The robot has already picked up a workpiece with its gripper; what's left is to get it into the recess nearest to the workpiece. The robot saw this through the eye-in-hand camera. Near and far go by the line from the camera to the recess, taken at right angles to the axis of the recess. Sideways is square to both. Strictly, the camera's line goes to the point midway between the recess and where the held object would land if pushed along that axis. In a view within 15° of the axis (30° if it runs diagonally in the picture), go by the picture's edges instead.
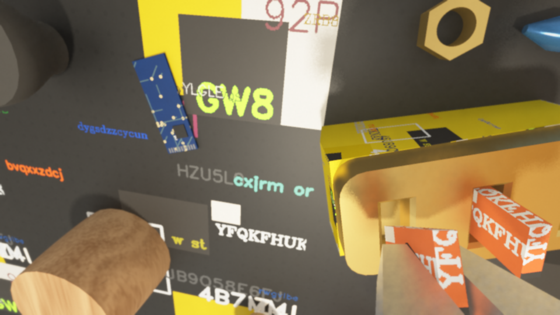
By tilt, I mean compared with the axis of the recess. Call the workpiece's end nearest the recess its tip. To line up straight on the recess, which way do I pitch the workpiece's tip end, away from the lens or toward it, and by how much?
Toward the lens, 28°
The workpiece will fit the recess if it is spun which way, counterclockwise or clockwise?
counterclockwise
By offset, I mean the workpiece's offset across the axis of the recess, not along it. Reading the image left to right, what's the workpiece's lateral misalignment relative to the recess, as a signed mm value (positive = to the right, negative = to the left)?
-5.9 mm
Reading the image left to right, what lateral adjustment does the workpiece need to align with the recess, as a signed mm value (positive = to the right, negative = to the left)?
+5.9 mm
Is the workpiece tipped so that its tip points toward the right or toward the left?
Its tip points toward the left.
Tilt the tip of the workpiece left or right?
Right
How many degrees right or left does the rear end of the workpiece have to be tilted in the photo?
19° left.
